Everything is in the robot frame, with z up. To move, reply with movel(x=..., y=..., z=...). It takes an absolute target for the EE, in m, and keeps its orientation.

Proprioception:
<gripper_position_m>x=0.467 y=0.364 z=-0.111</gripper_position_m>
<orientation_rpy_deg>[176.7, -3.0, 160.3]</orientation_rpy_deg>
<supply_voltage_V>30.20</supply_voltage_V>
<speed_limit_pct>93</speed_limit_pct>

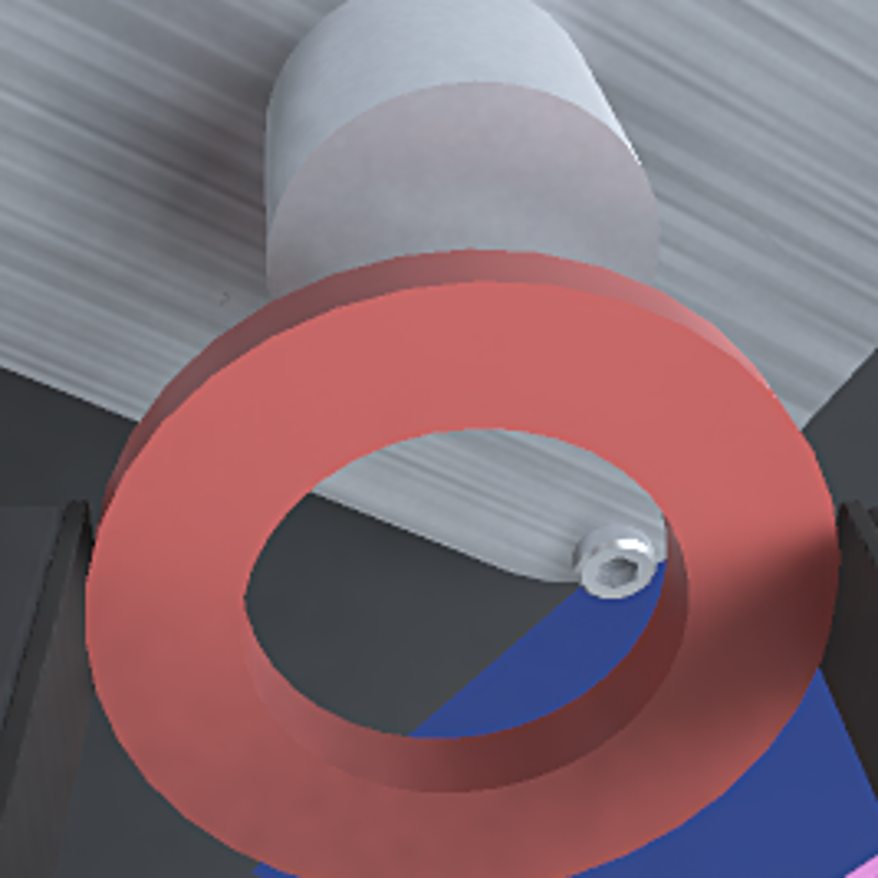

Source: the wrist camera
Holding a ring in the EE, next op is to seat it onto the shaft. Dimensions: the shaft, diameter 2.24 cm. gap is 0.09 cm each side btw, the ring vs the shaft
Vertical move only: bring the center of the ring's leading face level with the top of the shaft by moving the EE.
movel(x=0.467, y=0.364, z=-0.120)
